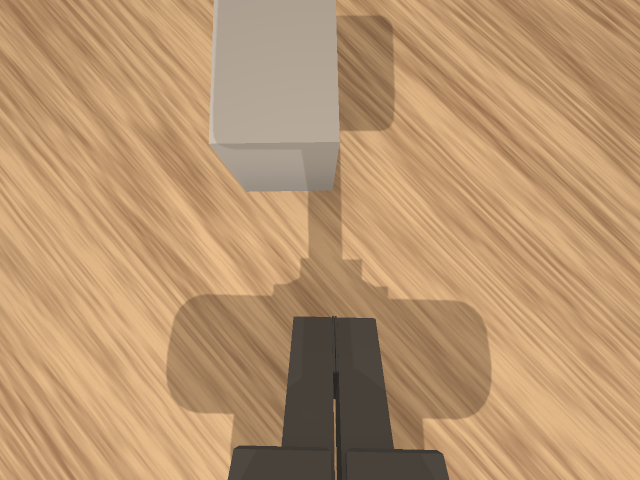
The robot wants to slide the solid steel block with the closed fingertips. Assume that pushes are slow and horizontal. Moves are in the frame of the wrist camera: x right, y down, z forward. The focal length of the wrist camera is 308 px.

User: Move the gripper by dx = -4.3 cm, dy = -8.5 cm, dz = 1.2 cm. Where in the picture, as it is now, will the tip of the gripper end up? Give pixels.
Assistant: [224, 107]

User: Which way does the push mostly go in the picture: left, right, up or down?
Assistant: up

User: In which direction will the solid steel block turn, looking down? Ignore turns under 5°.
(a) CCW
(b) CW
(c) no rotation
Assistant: b

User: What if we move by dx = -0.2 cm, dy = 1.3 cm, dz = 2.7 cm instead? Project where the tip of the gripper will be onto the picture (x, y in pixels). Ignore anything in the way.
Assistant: [326, 342]

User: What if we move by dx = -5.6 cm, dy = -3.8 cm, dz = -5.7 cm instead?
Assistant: [20, 210]
